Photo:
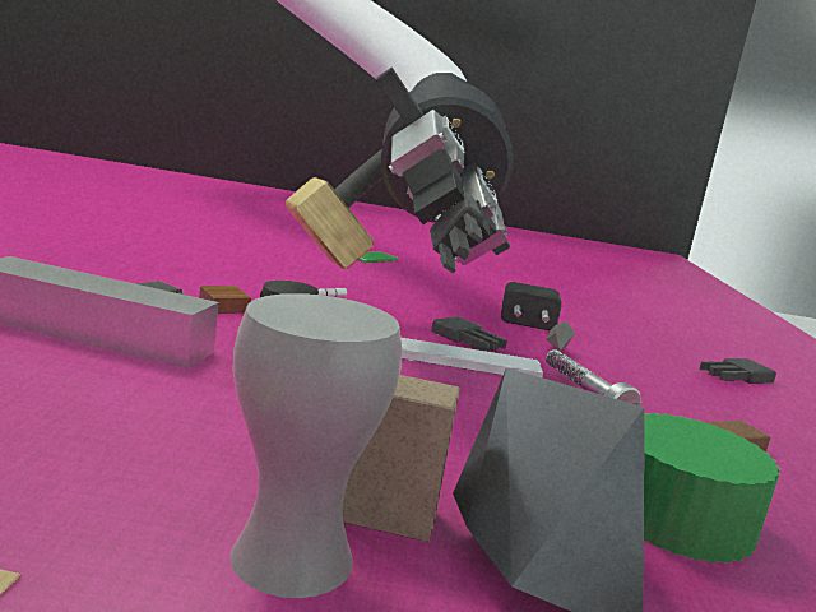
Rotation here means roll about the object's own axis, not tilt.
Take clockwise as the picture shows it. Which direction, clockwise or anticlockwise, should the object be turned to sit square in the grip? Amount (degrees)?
18° clockwise

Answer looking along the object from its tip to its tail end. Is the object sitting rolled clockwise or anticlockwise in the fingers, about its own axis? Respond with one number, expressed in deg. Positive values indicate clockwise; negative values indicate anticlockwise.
-18

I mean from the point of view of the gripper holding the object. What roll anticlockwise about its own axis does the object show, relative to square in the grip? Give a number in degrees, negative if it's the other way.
-18

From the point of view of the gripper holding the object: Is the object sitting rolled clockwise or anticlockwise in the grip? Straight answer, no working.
clockwise
